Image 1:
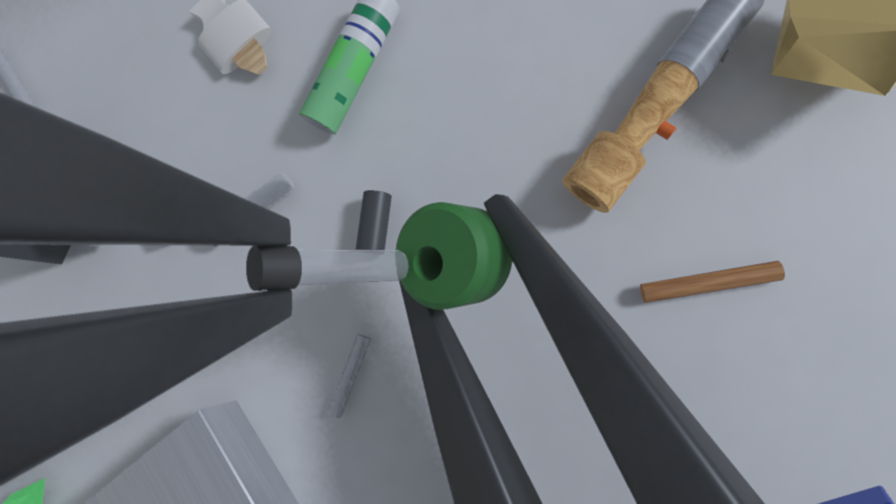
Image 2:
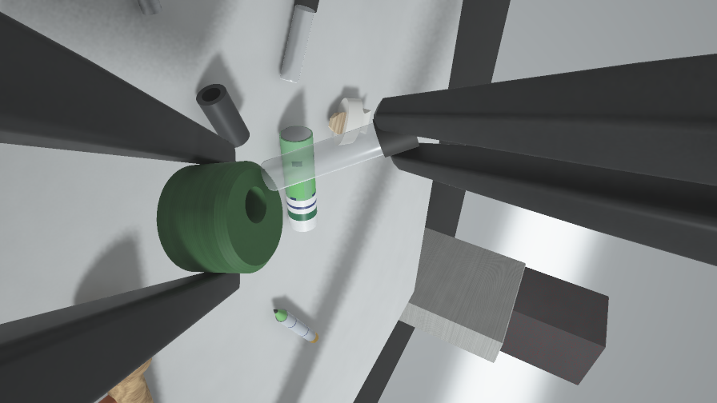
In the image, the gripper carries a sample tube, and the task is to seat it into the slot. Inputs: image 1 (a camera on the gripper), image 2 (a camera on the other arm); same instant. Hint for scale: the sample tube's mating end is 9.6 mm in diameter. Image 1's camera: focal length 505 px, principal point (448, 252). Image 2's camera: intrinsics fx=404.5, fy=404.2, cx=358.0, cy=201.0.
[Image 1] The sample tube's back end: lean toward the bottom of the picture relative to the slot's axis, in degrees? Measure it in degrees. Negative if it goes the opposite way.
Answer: -1
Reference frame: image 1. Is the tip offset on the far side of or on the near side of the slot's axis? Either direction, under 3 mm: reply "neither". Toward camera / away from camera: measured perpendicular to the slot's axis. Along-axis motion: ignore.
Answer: Far side
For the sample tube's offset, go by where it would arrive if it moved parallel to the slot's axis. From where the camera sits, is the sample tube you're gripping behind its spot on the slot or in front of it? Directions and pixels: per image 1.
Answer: Behind
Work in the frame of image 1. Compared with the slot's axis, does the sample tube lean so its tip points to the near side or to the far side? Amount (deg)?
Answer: 18° to the near side
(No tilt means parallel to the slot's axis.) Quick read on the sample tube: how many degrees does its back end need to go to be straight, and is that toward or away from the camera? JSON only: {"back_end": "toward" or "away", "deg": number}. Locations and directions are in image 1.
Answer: {"back_end": "toward", "deg": 18}
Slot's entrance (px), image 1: (427, 263)
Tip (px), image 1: (399, 265)
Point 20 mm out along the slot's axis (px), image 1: (389, 265)
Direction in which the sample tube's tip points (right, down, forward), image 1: [0.74, 0.00, 0.67]
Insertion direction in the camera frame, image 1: [0.50, 0.00, 0.87]
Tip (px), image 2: (267, 176)
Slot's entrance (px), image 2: (256, 205)
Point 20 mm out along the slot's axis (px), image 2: (318, 202)
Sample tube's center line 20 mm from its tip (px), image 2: (329, 155)
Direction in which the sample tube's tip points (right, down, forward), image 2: [-0.94, 0.30, 0.16]
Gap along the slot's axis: 1.5 mm
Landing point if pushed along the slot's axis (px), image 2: (263, 177)
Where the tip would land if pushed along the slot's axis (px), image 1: (402, 265)
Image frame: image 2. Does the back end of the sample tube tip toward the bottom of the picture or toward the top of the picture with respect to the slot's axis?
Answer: Up
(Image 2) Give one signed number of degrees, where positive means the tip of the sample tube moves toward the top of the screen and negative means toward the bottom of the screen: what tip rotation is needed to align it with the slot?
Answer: 15
